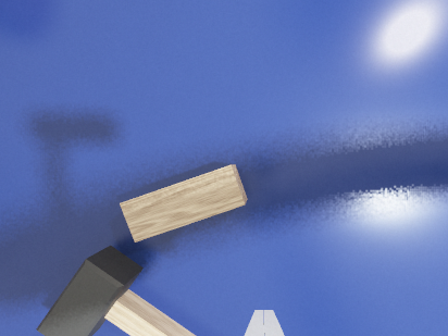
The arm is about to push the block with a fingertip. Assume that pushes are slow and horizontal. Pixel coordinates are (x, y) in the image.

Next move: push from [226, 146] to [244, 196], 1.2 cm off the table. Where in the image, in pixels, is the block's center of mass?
[188, 201]

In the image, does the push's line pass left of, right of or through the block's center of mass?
Right of it

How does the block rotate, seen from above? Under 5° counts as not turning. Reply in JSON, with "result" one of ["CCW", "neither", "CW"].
{"result": "CW"}
